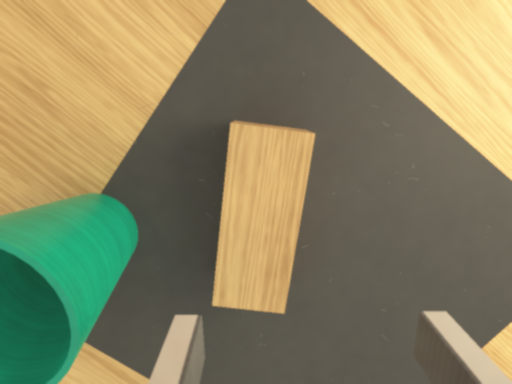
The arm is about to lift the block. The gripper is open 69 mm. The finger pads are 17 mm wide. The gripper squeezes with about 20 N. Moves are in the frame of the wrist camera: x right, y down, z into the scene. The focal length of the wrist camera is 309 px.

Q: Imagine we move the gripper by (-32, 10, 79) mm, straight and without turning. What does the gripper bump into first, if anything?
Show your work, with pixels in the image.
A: Path of the gripper's tip: (309, 335) to (231, 290)
Height above the table: 137 mm to 64 mm
Nothing is in the way.
Answer: Nothing
